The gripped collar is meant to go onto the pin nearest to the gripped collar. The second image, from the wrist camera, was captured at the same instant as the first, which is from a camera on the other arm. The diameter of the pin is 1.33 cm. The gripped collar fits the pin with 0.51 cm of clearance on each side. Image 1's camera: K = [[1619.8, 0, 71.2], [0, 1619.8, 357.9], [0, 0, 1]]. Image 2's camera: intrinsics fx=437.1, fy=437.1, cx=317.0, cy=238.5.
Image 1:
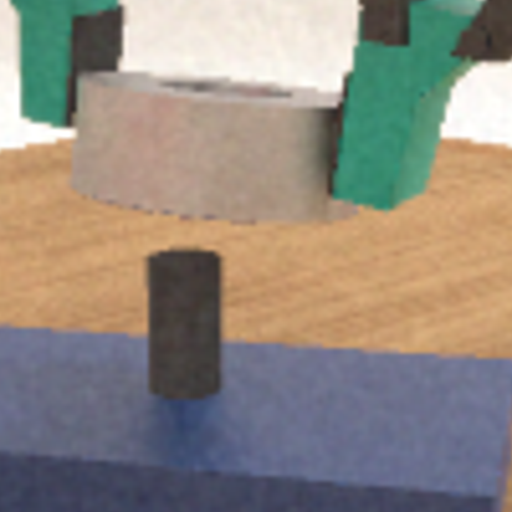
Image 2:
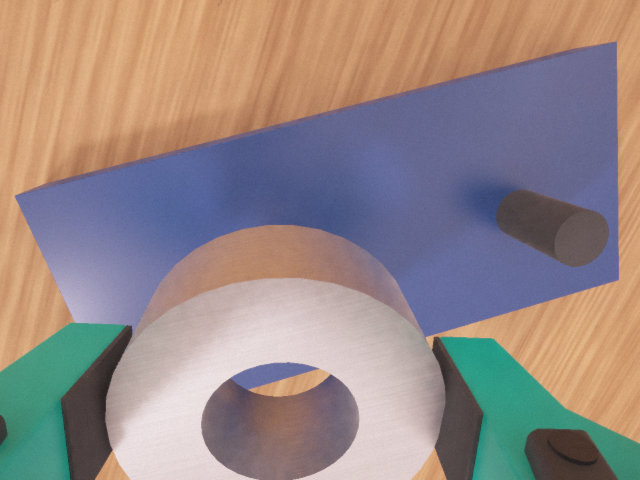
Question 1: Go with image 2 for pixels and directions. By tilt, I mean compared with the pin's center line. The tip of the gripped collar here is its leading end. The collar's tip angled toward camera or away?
toward
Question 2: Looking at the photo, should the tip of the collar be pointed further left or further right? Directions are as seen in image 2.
It should be pointed further left.
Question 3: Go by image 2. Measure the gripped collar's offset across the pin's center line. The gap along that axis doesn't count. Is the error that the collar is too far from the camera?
No
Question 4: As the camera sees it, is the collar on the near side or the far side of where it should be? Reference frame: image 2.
the near side
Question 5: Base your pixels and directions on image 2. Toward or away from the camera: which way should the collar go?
Away from the camera
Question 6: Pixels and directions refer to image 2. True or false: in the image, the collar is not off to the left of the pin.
False
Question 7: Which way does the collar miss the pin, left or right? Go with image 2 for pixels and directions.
left
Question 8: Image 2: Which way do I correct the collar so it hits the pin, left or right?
right
